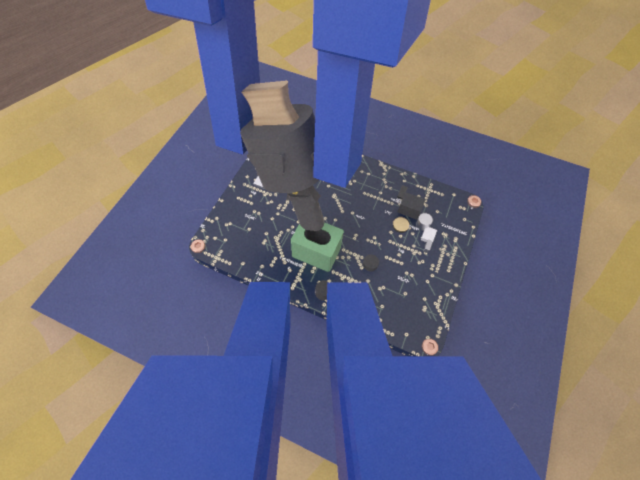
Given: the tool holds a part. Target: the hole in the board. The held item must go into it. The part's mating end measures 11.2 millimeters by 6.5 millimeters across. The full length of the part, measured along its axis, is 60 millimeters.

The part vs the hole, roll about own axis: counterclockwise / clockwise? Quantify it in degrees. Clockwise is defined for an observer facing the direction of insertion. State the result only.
counterclockwise, 0.7 deg
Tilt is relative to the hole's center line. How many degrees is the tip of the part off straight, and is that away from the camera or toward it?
20.2°, toward the camera
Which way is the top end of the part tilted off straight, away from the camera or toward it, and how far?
Away from the camera, 20.2 degrees
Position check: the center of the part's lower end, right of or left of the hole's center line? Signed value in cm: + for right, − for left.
-0.2
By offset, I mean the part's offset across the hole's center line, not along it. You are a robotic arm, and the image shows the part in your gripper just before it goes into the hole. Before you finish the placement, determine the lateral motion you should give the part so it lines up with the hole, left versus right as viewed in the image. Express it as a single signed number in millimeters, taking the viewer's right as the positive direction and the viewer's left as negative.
+2 mm
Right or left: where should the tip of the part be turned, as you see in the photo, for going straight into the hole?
left
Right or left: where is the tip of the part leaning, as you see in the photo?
right
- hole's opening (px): (317, 235)
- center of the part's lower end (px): (313, 225)
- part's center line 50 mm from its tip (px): (274, 116)
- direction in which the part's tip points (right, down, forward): [0.26, 0.73, 0.63]
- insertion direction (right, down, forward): [-0.02, 0.48, 0.88]
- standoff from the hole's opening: 1.0 cm
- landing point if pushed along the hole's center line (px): (312, 237)
